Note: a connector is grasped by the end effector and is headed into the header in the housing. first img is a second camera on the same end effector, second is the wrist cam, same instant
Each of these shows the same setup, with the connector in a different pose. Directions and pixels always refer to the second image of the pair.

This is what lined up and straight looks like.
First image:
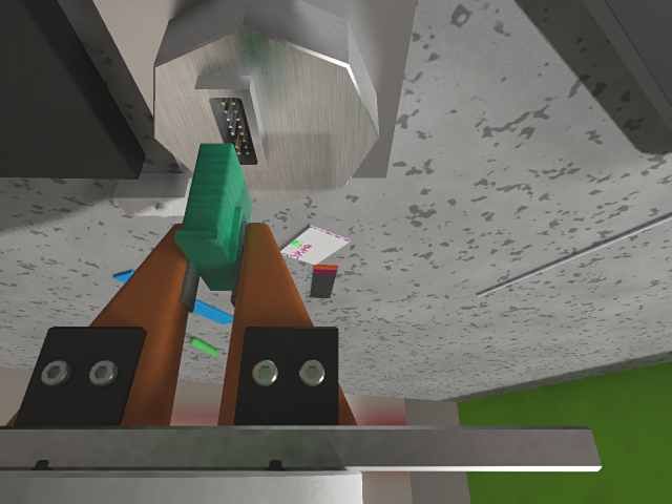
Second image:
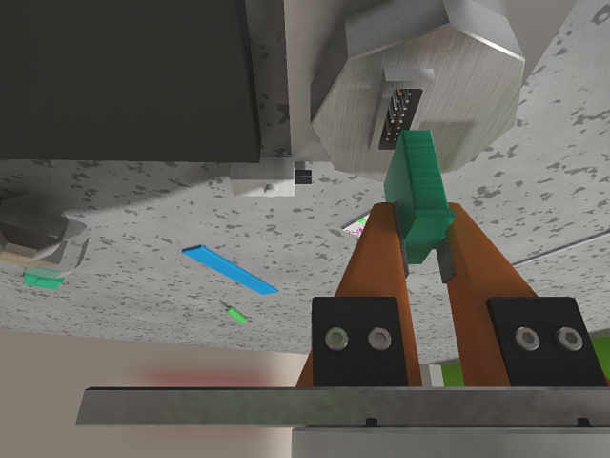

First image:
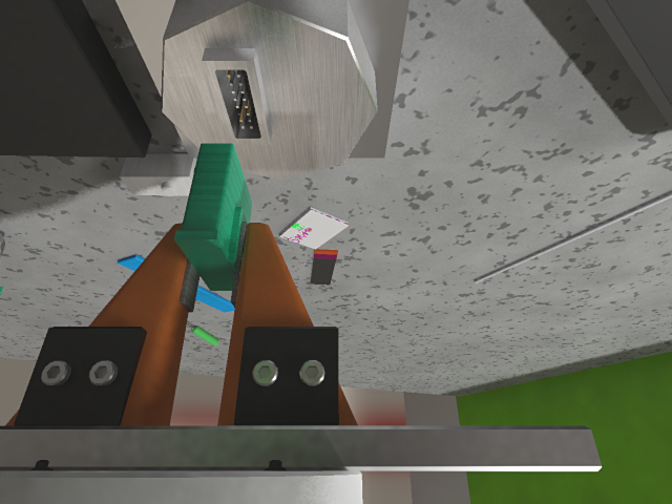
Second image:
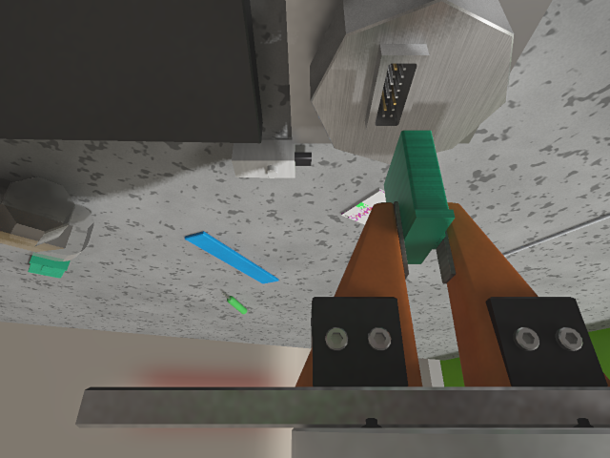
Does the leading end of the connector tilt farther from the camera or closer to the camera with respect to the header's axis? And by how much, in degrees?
0°

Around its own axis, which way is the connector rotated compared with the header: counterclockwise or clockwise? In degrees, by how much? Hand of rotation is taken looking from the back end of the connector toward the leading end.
0°

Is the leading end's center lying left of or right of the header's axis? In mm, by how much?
right, 0.1 mm
